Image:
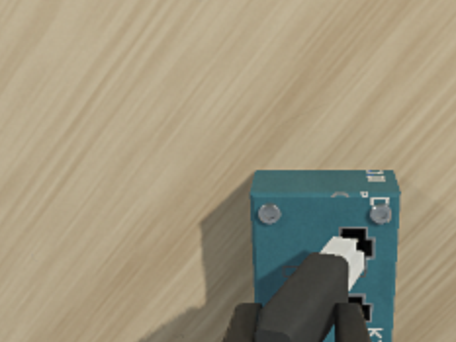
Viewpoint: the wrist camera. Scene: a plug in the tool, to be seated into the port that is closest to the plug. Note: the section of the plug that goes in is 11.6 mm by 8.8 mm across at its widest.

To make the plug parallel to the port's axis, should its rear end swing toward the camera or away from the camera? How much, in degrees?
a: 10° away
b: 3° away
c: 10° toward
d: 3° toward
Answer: b

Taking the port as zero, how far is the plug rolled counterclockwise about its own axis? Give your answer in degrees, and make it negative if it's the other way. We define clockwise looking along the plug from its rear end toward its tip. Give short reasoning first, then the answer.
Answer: Across its tip, its midline runs from (329, 255) to (360, 259)
Matched to the port, that would run from (329, 255) to (360, 259)
So it's rolled about 0°
Answer: 0

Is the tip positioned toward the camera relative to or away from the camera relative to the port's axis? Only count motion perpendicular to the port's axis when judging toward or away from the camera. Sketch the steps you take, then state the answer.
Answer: Tip at (344, 257), port at (352, 248)
Gap along the axis ≈ 10.0 mm
Pushed straight in, it lands at (343, 243)
Its miss has a component of 6.0 px toward the camera
Scale that way ≈ 3.19 px/mm
Offset = 6.0 / 3.19 = 1.9 mm
Answer: Toward

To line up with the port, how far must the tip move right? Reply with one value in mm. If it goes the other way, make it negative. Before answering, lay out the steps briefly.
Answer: Tip at (344, 257), port at (352, 248)
Gap along the axis ≈ 10.0 mm
Pushed straight in, it lands at (343, 243)
Its miss has a component of 8.8 px left
Scale that way ≈ 3.48 px/mm
Offset = 8.8 / 3.48 = 2.5 mm
Answer: 2.5
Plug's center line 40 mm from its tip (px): (294, 325)
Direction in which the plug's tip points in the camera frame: [0.32, -0.42, 0.85]
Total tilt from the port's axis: 19°
